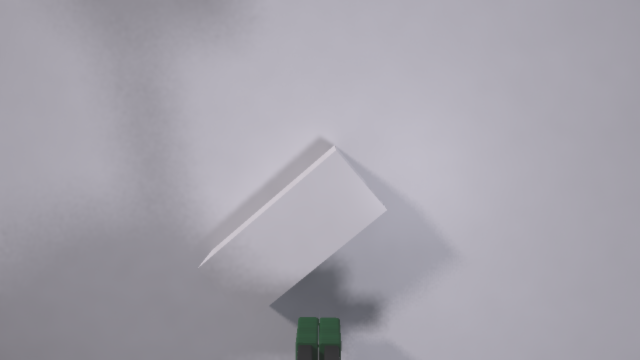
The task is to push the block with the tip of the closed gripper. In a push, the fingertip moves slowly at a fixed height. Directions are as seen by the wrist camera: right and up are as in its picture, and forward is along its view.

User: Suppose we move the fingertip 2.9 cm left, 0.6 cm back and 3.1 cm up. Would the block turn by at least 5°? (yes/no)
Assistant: yes
